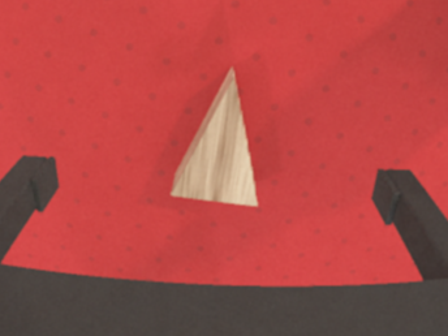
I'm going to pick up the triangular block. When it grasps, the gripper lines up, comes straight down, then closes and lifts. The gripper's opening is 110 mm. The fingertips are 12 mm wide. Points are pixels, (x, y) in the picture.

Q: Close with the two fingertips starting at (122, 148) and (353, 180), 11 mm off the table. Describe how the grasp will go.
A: It's held firmly, and lifts cleanly.
